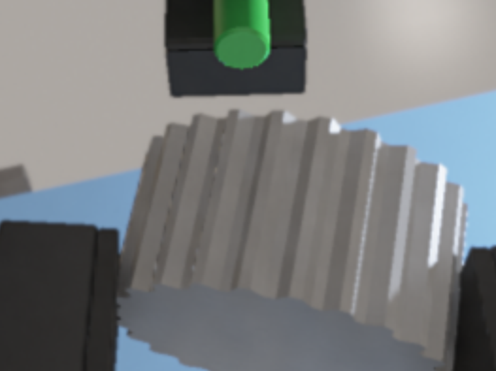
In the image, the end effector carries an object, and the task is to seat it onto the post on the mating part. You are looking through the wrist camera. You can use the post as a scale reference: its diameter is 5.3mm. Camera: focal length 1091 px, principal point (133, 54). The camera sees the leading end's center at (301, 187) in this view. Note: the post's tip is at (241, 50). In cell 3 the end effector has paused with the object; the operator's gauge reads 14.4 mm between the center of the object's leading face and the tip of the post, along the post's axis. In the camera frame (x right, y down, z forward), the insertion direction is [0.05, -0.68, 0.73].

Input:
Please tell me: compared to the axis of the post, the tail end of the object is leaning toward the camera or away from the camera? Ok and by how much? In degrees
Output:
Away, 16°
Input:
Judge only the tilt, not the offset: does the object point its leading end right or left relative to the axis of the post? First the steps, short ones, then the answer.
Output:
Leading end at (301, 187)
10 mm back along its center line: (282, 297)
If it were straight, that would be at (309, 283)
The difference has a component of 27.5 px left
At about 12.46 px/mm, that's 27.5 / 12.46 = 2.2 mm
Its tail end leans asin(2.2 / 10) = 13° that way, so its leading end points right
=> Right
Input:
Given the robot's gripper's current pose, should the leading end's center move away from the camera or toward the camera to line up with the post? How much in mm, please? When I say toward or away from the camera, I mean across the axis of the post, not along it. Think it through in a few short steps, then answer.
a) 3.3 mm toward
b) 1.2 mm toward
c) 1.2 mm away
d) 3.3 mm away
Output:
Leading end at (301, 187), post at (241, 50)
Gap along the axis ≈ 14.4 mm
Pushed straight on, it lands at (292, 72)
Its miss has a component of 25.0 px away from the camera
Scale that way ≈ 7.61 px/mm
Offset = 25.0 / 7.61 = 3.3 mm
=> a
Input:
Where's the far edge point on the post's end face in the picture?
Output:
(243, 70)
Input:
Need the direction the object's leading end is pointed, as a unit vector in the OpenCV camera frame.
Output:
[0.23, -0.85, 0.48]
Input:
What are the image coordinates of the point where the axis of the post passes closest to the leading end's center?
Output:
(245, 164)
